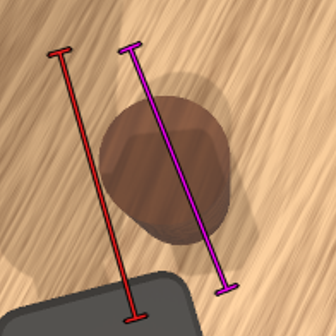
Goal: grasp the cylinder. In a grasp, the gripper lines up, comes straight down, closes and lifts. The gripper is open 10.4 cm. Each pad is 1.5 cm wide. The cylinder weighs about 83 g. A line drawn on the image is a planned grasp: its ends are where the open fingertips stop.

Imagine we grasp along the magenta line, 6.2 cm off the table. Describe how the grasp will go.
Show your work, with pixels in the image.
Open fingertips: (130, 47) and (226, 289)
Way in: clear.
The fingers overlap it by 1.4 cm from their tips.
Width at the pads: 4.8 cm
Once gripped, the pads press on it head-on.
Weight: about 83 g
Center of mass: (174, 180), 0.4 cm horizontally from the middle of where it's gripped
The pads can hold that.
Answer: It's held firmly, and lifts cleanly.
